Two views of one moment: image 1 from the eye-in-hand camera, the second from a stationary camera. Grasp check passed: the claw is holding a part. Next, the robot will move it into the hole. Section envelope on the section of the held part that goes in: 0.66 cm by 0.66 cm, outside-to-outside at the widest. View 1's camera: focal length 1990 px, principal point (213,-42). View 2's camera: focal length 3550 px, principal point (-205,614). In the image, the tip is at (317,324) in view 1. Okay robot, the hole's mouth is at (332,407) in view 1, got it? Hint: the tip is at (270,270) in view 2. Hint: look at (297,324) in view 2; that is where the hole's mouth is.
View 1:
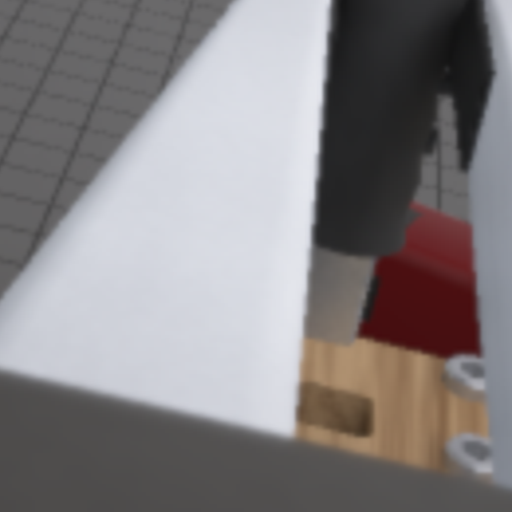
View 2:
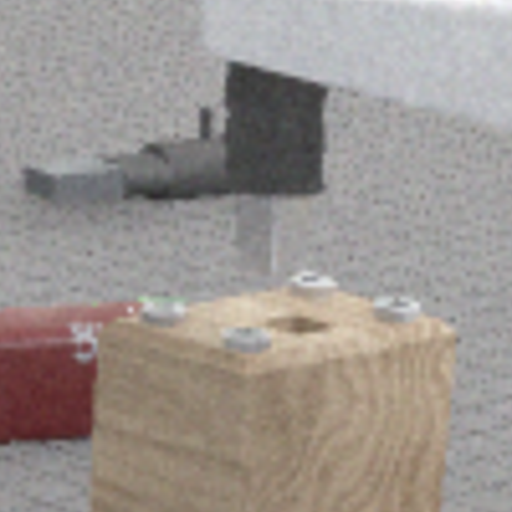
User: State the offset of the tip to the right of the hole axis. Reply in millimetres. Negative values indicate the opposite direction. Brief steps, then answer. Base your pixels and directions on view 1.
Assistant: Tip at (317,324), hole at (332,407)
Gap along the axis ≈ 6.8 mm
Pushed straight in, it lands at (300,388)
Its miss has a component of 36.8 px to the left
Scale that way ≈ 10.93 px/mm
Offset = 36.8 / 10.93 = 3.4 mm
=> -3.4
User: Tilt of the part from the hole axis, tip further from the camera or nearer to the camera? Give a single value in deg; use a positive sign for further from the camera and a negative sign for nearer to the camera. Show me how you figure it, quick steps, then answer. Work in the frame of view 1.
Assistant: Tip at (317,324)
30 mm back along its center line: (393,19)
If it were straight, that would be at (395,25)
The difference has a component of 5.6 px further from the camera
At about 3.82 px/mm, that's 5.6 / 3.82 = 1.5 mm
Its rear end leans asin(1.5 / 30) = 3° that way, so its tip points nearer to the camera
=> -3
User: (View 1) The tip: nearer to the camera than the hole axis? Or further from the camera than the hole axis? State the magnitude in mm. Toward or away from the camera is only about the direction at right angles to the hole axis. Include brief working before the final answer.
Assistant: View 1: tip at (317,324), hole at (332,407)
View 2: tip at (270,270), hole at (297,324)
Let g be the gap along the axis, d the offset away from view 1's camera, and s the offset to the right in view 1
s ≈ -3.4 mm
In view 1 it looks 6.8 mm out along the axis: 0.86 g + 0.51 d + 0.01 s = 6.8
In view 2 it looks -3.7 mm across the axis (right is positive): -0.68 d + 0.74 s = -3.7
Solving: g = 6.9 mm, d = 1.7 mm
=> 1.7 mm further
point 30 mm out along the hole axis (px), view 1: (412,113)
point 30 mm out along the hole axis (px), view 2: (315,81)
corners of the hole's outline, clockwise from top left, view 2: (253,322), (296,313), (340,326), (297,335)
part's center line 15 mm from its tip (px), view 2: (274,147)
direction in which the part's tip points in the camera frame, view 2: [0.01, 0.96, 0.30]
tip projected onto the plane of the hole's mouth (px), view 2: (266,324)
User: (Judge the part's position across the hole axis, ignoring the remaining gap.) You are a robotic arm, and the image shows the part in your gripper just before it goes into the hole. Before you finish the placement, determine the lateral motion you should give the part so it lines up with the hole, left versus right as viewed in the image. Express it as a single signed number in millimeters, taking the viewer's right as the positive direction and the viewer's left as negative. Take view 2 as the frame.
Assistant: +3.7 mm
